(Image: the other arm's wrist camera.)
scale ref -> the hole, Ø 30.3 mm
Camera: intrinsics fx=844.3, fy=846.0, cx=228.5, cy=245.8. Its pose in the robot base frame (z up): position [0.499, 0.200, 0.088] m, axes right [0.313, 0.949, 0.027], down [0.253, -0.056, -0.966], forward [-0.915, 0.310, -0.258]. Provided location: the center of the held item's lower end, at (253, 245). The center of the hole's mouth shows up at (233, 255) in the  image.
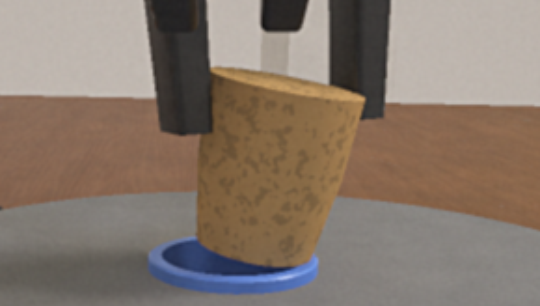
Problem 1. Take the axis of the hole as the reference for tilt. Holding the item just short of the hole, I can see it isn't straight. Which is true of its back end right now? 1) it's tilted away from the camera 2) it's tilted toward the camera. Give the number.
2
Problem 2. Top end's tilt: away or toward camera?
toward
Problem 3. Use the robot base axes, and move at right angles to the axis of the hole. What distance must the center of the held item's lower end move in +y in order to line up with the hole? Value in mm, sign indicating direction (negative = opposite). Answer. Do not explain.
-4
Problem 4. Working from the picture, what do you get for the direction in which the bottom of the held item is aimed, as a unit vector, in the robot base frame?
[-0.09, -0.13, -0.99]
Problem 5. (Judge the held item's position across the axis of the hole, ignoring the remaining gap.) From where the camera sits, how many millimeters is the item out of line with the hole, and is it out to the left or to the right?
4 mm, to the right
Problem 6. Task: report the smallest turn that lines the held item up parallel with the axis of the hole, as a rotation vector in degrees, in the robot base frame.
[8, -5, 0]
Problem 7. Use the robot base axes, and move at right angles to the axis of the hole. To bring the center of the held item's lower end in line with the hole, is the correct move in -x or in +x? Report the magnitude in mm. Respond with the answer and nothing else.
-x, 1 mm
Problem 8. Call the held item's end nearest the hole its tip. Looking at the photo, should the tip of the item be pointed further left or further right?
It should be pointed further right.
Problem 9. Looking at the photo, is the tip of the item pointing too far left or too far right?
It's pointing too far left.
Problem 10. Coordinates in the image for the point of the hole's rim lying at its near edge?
(231, 276)
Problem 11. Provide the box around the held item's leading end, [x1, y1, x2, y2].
[196, 226, 311, 266]
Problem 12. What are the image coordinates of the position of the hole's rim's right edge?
(304, 257)
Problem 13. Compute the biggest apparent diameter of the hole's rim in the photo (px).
143 px
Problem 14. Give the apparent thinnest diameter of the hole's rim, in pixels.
39 px
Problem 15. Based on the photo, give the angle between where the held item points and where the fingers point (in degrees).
13 degrees
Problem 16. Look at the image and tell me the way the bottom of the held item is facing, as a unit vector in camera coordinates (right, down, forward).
[-0.18, 0.94, 0.29]
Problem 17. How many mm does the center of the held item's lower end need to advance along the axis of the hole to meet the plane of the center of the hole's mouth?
2 mm
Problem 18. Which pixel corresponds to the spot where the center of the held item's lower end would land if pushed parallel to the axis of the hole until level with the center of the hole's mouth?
(253, 255)
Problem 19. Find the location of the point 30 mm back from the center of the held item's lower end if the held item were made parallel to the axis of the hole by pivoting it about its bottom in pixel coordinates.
(259, 101)
